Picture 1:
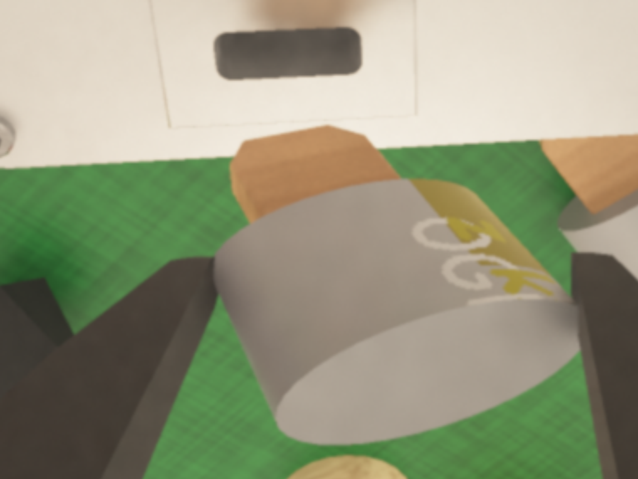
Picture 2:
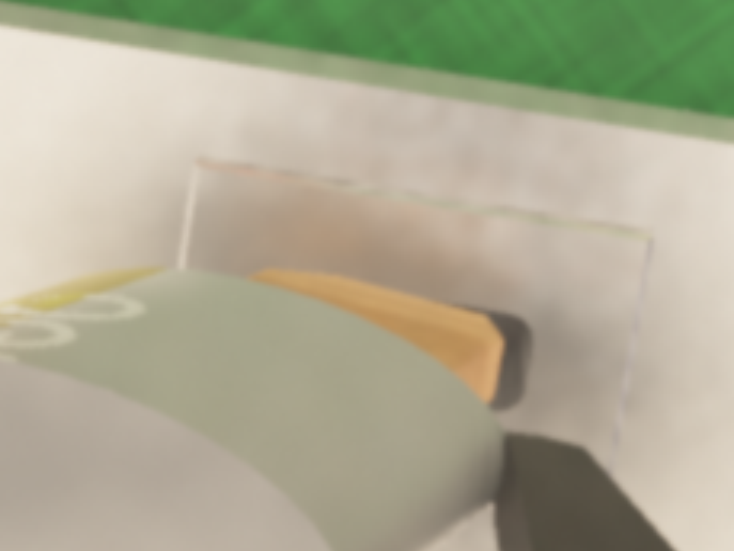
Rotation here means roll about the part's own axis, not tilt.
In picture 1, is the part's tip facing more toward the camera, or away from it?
Away

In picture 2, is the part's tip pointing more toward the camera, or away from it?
Away

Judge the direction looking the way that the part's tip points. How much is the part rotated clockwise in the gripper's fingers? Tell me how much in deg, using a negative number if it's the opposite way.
2
